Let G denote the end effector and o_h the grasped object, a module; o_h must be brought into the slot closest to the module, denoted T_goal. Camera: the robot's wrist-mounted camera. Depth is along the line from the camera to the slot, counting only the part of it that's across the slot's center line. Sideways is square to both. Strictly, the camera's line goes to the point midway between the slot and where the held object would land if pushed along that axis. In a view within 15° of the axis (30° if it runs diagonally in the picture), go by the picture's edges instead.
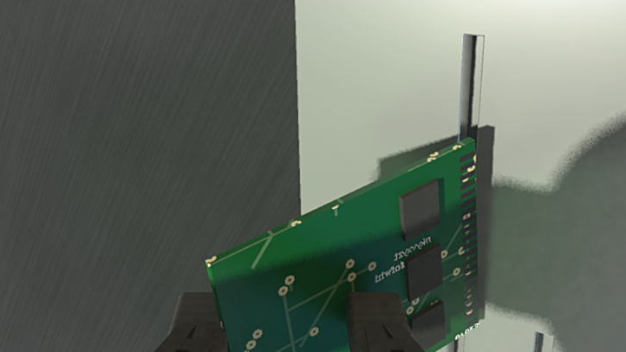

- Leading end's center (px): [475, 236]
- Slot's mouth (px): [467, 150]
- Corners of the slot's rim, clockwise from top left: [464, 34], [483, 36], [469, 254], [452, 250]
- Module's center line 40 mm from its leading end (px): [301, 331]
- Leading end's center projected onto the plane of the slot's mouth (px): [482, 223]
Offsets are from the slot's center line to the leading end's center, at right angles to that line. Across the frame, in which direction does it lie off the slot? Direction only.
right
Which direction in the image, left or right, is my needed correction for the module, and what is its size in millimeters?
Left, 9.8 mm
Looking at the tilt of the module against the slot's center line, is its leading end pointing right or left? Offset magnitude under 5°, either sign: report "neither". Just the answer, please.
Right
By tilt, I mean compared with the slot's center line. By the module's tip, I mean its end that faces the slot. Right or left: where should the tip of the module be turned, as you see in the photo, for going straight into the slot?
left
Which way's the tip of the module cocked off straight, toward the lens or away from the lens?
Toward
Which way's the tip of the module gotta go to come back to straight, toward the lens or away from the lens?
Away
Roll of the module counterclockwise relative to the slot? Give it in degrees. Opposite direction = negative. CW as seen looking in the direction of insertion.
0
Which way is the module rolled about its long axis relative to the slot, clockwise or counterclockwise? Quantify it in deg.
0°
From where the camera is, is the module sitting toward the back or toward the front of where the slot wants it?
back
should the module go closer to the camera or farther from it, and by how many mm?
closer to the camera, 12.5 mm
